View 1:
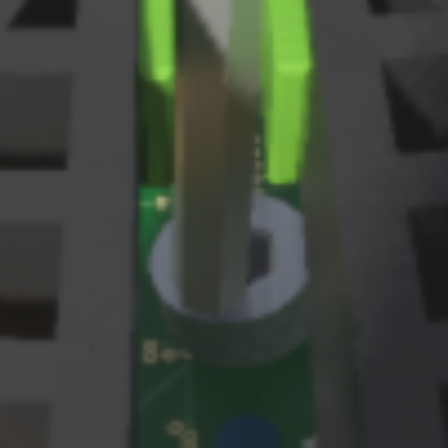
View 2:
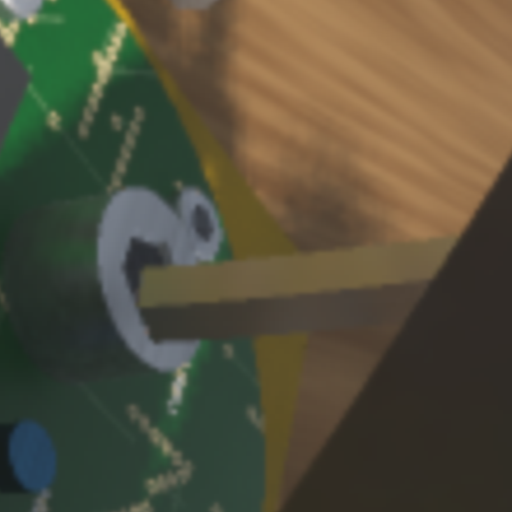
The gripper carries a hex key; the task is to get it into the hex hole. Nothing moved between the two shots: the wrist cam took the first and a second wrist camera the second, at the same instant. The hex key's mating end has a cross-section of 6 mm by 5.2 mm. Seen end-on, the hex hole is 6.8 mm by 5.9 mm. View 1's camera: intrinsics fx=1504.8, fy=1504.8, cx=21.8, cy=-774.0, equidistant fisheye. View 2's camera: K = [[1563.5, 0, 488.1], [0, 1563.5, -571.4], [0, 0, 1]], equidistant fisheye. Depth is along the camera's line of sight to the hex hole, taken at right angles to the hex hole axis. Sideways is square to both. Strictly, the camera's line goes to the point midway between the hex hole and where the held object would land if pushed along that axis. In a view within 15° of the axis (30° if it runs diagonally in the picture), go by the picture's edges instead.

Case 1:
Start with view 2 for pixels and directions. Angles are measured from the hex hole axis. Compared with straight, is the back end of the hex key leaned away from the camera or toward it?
Away from the camera

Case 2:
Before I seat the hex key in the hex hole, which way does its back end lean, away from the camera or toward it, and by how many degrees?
Away from the camera, by 5 degrees.

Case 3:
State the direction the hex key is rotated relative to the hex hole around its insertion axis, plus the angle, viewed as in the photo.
counterclockwise, 13°

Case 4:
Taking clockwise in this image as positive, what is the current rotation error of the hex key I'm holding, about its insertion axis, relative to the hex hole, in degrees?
-13°

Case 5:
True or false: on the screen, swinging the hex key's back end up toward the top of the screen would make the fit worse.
False

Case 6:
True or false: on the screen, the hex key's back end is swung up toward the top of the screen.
False

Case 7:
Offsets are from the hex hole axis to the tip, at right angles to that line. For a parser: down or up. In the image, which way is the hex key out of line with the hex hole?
down

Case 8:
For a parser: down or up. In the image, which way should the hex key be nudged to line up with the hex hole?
up

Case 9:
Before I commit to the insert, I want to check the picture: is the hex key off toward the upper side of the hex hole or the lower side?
It's off toward the lower side in the picture.

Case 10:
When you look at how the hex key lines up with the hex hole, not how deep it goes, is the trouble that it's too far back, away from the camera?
No
